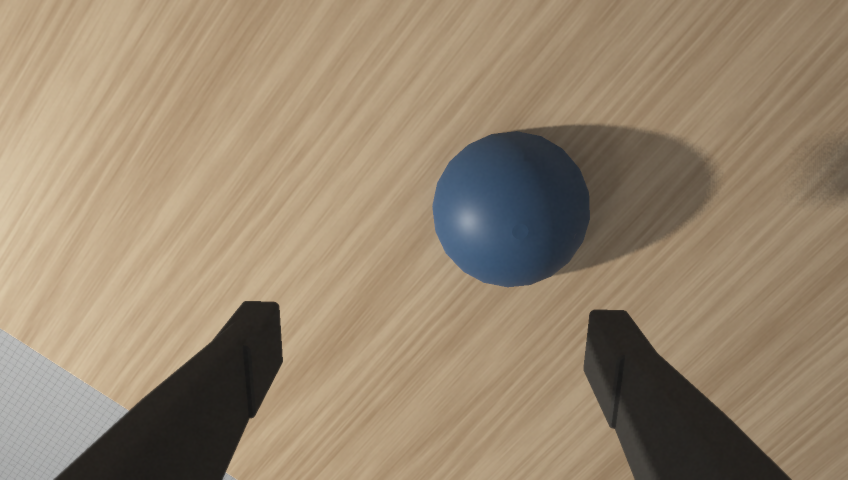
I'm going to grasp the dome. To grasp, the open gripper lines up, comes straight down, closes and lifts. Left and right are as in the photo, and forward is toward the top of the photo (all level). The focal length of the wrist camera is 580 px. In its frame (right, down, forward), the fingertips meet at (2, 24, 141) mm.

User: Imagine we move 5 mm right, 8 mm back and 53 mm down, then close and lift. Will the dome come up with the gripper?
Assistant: No.

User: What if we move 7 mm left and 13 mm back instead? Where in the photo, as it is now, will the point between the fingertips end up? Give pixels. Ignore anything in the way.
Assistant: (403, 383)
